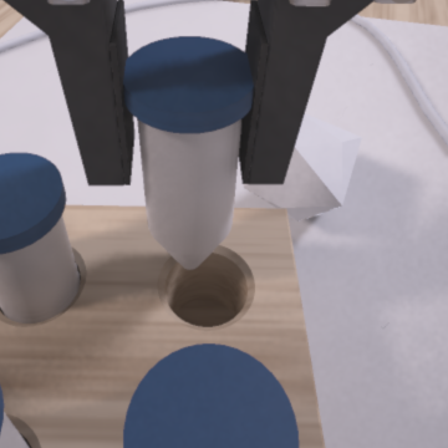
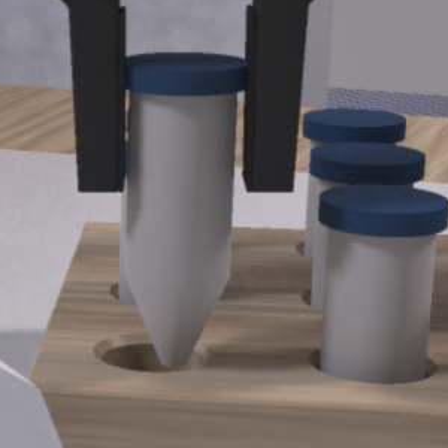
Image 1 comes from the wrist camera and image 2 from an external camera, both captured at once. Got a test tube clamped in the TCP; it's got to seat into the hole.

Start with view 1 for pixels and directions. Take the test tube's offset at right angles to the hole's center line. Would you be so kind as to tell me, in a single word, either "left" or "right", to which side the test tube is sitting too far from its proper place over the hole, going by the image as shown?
left

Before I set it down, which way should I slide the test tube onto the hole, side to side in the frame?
Right

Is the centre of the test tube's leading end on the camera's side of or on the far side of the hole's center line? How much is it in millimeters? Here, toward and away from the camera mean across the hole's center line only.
far side, 7.5 mm

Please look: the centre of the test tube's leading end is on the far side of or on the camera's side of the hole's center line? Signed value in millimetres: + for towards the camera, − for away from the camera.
-7.5

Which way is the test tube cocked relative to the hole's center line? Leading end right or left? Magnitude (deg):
0.0°

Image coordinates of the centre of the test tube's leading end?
(190, 261)

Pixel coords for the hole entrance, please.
(206, 283)

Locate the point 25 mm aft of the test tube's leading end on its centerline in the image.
(189, 208)

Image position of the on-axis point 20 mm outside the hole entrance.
(207, 243)

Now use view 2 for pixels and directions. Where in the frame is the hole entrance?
(154, 352)

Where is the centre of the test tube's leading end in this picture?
(173, 362)

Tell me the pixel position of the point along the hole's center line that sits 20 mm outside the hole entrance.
(156, 271)

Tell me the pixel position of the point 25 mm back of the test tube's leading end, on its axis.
(177, 259)

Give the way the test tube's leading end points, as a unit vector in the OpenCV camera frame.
[0.01, 0.96, 0.27]

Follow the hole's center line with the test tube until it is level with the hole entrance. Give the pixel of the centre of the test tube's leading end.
(173, 363)

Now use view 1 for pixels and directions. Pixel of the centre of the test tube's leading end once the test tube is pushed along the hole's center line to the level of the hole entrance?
(190, 261)
